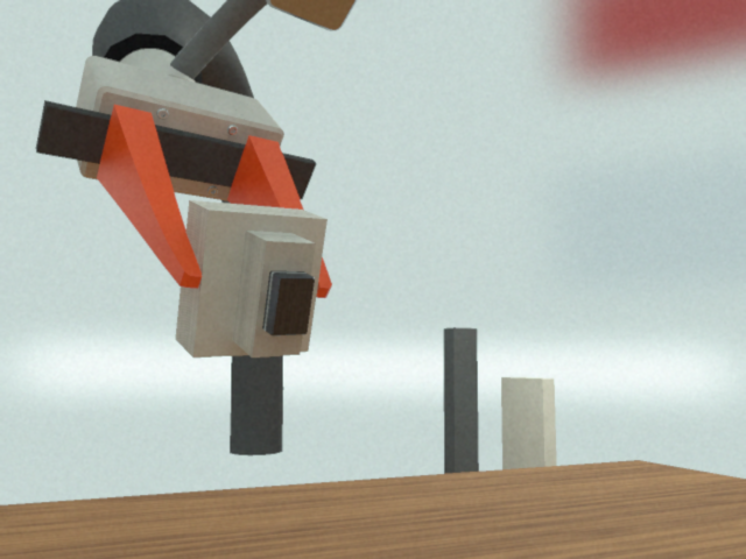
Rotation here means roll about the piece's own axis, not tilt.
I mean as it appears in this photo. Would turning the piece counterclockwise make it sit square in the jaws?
no
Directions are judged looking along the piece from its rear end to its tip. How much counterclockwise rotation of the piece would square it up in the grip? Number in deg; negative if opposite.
+4
